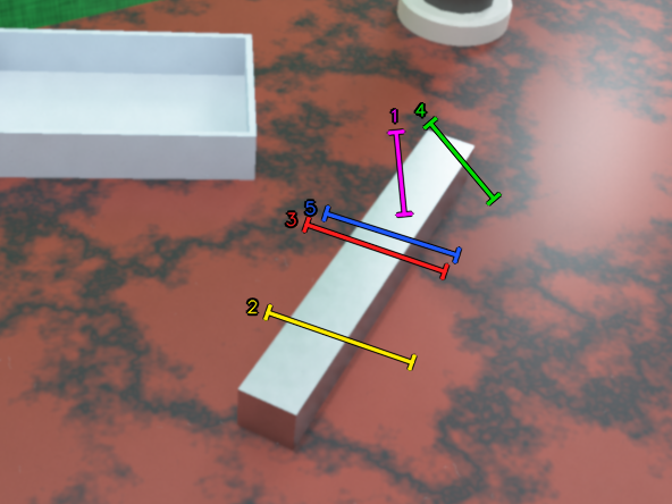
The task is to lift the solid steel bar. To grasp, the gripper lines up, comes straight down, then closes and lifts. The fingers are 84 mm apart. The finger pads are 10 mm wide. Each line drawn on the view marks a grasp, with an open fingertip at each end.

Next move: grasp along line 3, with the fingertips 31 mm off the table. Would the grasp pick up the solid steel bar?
No.
